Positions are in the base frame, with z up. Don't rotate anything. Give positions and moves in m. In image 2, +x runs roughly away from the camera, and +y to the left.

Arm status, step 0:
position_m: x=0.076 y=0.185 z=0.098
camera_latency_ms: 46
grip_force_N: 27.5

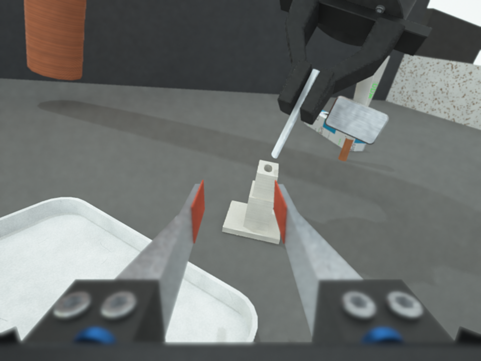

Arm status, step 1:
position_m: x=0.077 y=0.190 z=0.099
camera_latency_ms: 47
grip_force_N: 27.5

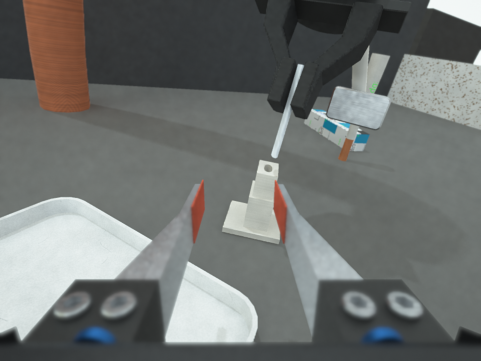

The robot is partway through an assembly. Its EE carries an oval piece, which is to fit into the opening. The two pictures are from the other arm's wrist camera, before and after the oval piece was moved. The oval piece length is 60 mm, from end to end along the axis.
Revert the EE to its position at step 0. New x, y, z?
x=0.076 y=0.185 z=0.098
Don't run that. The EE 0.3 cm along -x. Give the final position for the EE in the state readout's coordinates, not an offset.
x=0.074 y=0.190 z=0.099
